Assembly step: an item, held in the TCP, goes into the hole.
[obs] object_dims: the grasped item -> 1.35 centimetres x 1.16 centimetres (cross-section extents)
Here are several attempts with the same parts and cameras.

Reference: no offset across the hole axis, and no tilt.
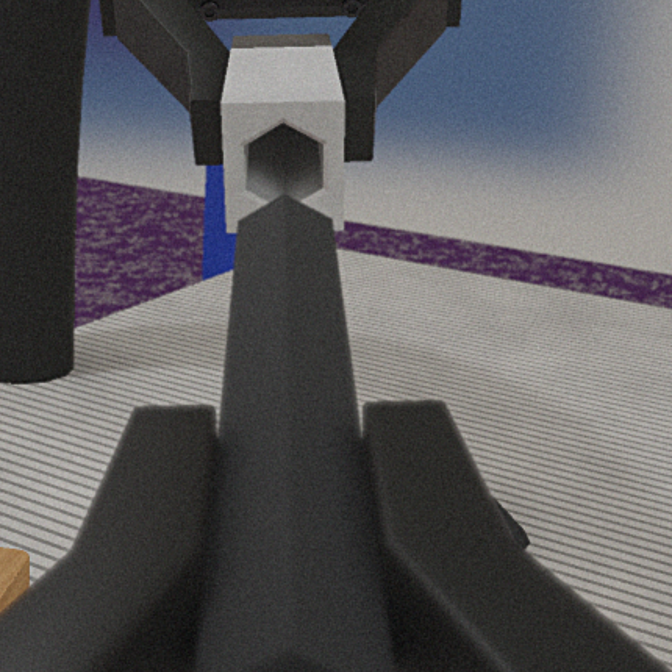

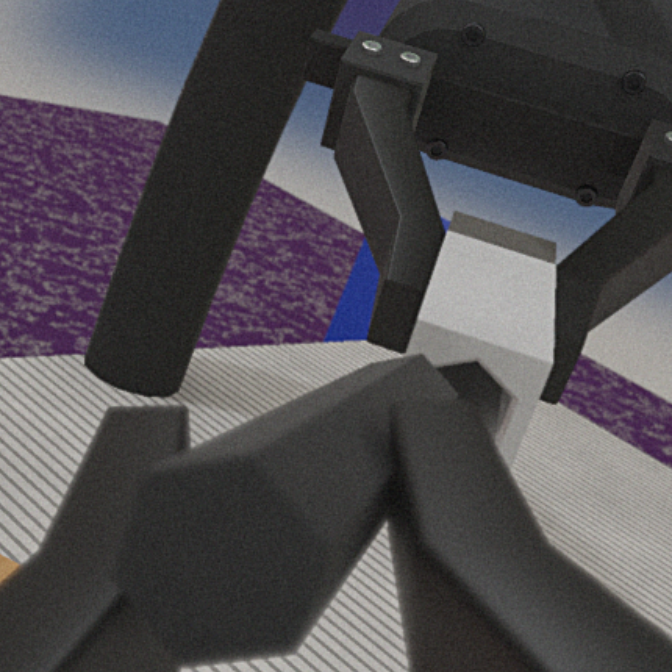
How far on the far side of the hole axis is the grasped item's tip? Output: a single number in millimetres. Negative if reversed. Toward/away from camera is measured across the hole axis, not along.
-1.9
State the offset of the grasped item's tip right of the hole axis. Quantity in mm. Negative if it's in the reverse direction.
-6.9
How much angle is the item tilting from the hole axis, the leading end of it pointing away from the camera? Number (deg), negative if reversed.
17
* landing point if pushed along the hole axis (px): (412, 382)
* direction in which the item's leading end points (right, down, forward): [0.25, -0.05, 0.97]
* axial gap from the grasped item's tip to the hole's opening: 6.7 mm

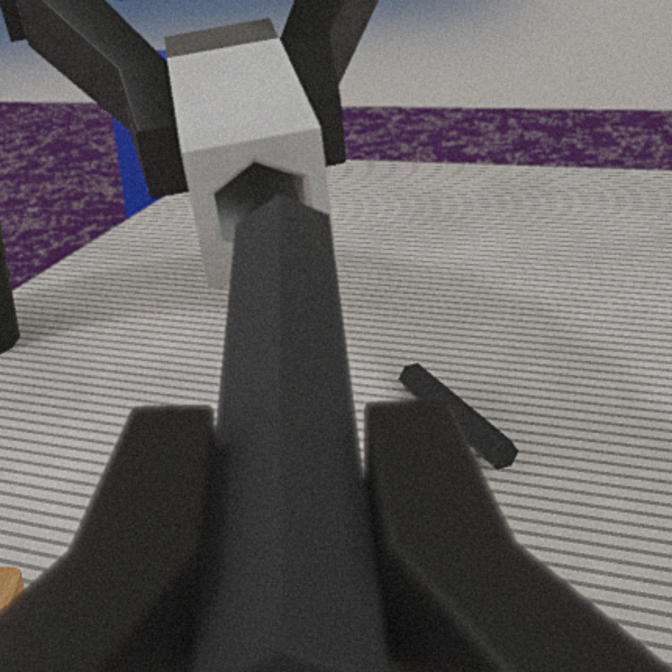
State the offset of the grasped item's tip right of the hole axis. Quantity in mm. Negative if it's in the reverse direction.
1.6
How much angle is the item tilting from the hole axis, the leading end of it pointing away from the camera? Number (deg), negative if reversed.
7
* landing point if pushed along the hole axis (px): (274, 209)
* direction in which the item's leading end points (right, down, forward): [0.01, -0.42, 0.91]
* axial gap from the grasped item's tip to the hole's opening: 10.9 mm

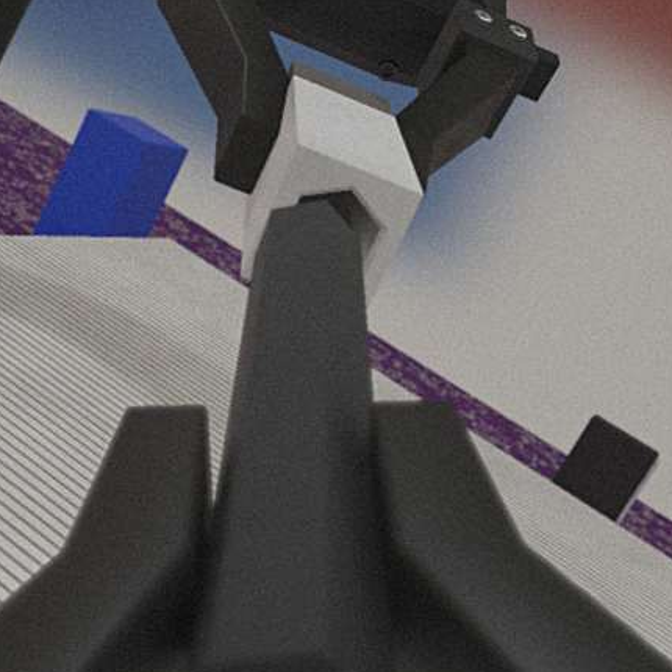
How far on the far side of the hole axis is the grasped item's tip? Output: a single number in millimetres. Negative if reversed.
-3.2
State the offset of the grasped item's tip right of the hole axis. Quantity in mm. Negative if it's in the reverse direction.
-3.2
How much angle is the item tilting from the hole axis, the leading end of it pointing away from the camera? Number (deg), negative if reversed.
1
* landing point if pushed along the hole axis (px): (305, 216)
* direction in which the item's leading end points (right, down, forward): [0.05, -0.41, 0.91]
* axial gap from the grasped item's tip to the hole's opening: 12.0 mm

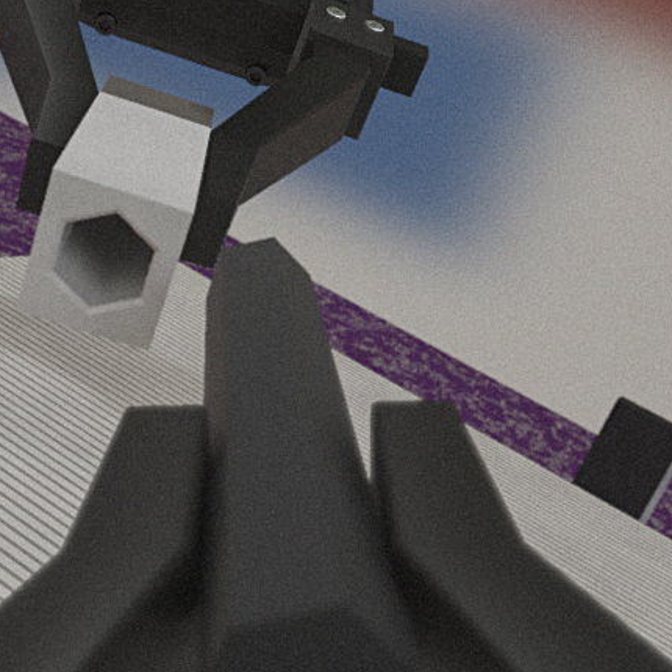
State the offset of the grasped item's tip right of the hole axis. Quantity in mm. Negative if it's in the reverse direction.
19.8
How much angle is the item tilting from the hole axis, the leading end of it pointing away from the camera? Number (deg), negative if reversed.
6
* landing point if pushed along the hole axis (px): (258, 277)
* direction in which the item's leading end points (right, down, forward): [-0.04, -0.33, 0.94]
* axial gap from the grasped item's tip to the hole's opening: 2.8 mm
